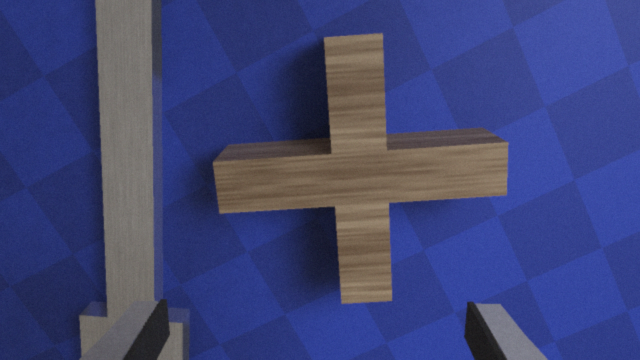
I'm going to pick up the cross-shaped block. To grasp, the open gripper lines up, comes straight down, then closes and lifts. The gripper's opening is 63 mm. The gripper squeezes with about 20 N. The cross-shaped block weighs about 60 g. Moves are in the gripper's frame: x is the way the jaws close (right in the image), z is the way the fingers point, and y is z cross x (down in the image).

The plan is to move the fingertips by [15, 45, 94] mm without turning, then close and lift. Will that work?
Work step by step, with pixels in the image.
Open fingertips: [280, 293] and [432, 294]
Their height above the table: 10 mm
Way in: clear.
Between the pads: nothing. They close 2 mm to the side of it.
Answer: No

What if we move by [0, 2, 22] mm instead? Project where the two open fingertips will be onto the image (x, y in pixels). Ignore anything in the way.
[194, 276] and [442, 278]
